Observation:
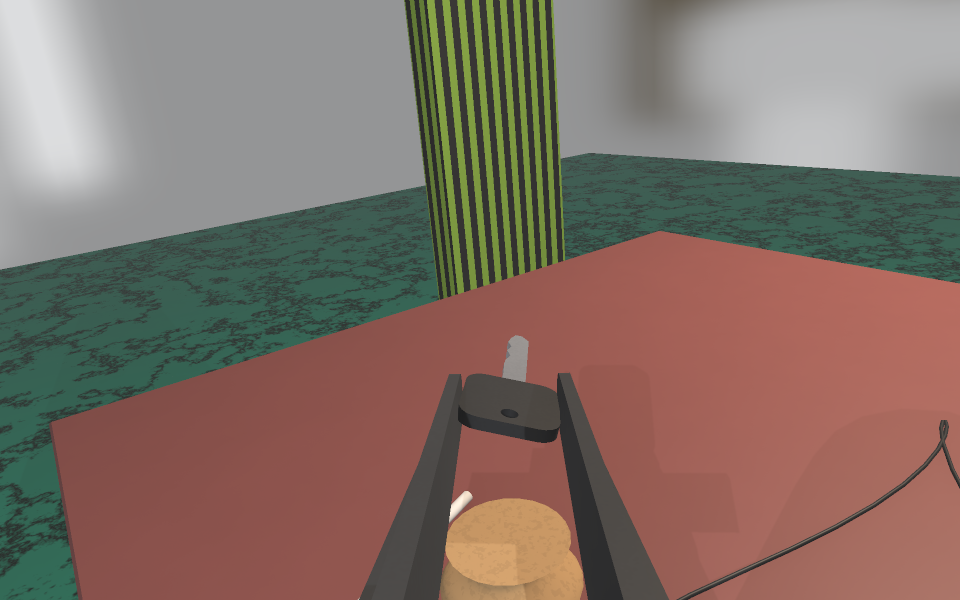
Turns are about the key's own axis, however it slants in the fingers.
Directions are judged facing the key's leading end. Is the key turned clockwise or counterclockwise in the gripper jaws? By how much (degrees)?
counterclockwise, 11.6°
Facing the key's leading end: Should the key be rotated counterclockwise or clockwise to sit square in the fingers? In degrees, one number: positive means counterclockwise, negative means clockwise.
-11.6
